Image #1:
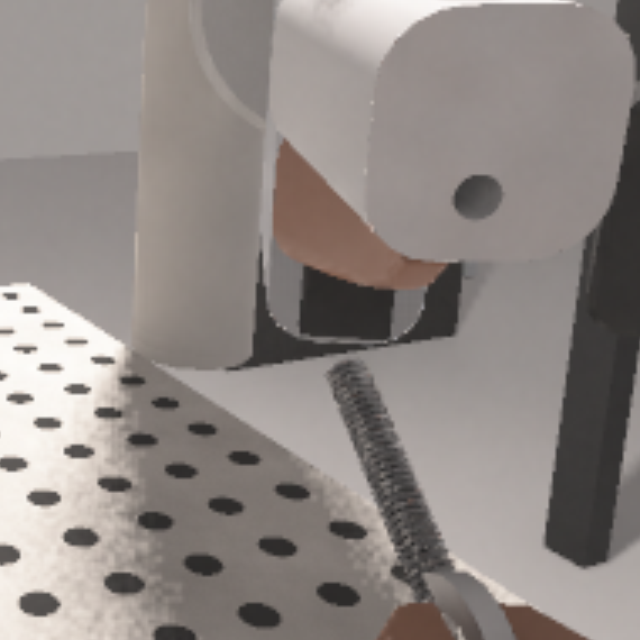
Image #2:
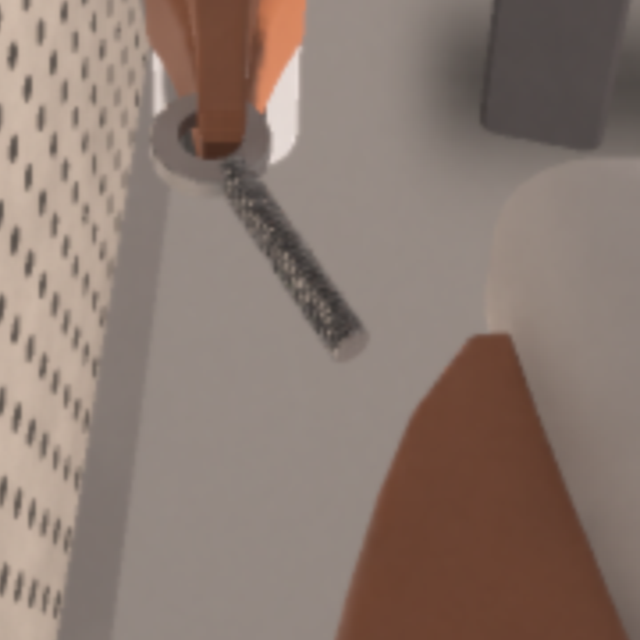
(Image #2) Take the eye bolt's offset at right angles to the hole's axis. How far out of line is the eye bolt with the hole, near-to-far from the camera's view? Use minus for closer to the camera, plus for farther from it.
+7.3 mm
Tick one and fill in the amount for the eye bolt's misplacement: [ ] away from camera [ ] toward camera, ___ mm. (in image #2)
Away from camera, 7.3 mm
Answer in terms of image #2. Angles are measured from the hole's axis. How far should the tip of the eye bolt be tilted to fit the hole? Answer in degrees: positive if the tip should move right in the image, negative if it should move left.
-26°
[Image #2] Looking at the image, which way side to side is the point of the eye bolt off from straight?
Right
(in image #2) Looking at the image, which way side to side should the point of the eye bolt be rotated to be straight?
Left
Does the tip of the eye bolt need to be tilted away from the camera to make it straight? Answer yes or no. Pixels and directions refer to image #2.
no
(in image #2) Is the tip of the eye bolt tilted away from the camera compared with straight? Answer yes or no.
yes
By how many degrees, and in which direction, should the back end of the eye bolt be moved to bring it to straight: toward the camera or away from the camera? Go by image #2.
16°, away from the camera
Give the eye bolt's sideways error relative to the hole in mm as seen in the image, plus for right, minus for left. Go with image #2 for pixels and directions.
-23.1 mm
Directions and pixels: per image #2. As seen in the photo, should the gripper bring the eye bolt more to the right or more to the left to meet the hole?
It should bring it more to the right.
